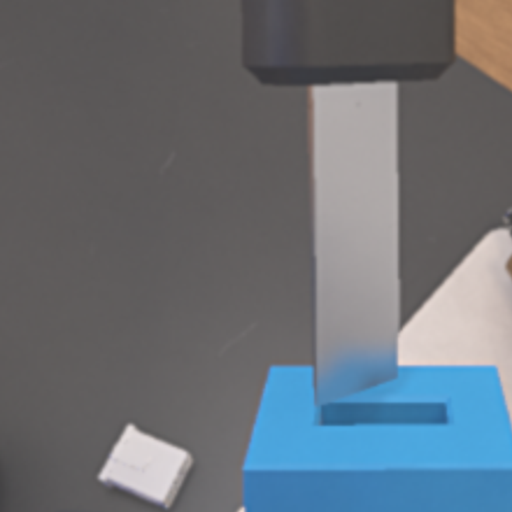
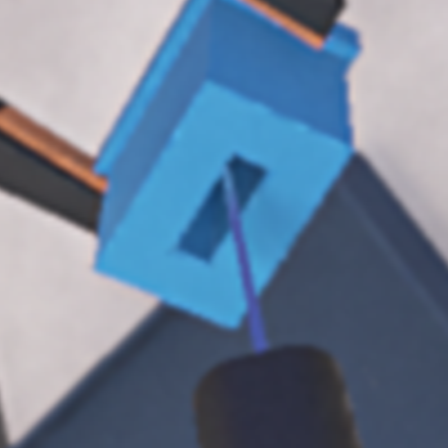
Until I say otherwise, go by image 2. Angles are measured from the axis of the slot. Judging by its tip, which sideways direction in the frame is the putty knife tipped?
Left
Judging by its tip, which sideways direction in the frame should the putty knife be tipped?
Right
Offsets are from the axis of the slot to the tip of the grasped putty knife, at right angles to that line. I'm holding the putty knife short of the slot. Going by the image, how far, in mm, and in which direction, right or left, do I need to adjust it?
1.2 mm, left
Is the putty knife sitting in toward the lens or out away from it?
in
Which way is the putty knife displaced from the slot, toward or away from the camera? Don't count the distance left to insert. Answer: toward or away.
toward
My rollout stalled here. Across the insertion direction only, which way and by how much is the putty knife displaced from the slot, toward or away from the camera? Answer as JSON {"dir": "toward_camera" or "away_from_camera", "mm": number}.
{"dir": "toward_camera", "mm": 2.6}
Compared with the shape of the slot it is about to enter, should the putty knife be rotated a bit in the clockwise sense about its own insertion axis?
Yes
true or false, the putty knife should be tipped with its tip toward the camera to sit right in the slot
false
